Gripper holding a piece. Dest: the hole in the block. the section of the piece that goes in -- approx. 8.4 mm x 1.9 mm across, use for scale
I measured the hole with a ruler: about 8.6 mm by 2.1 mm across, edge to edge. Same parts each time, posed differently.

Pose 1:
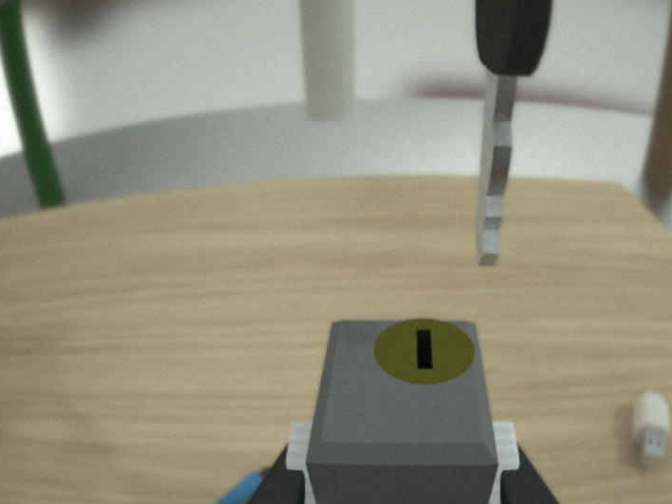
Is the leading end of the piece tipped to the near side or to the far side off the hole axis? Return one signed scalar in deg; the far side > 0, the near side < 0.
0
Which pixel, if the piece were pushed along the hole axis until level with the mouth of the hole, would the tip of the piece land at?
(474, 355)

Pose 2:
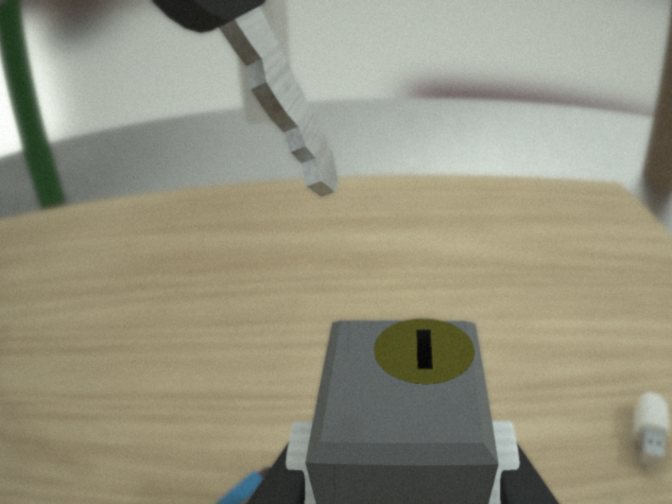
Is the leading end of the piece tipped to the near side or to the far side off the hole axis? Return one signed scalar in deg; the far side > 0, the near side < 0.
6
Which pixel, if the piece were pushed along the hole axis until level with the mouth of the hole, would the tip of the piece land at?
(343, 341)

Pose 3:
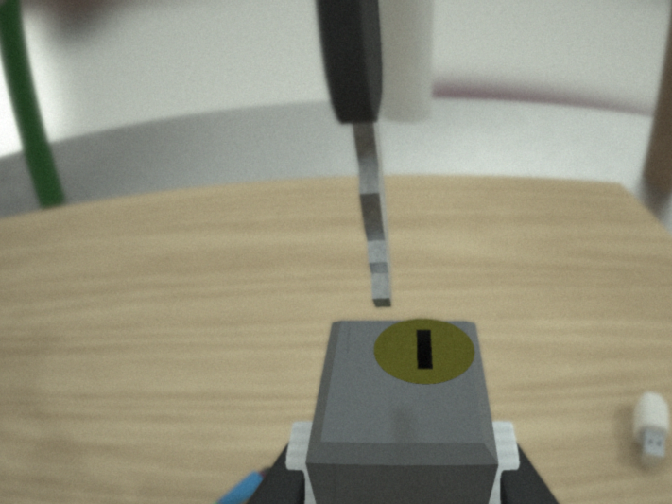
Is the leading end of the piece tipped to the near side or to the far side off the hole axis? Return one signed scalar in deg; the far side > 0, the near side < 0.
2
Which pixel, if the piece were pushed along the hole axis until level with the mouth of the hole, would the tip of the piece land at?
(386, 373)
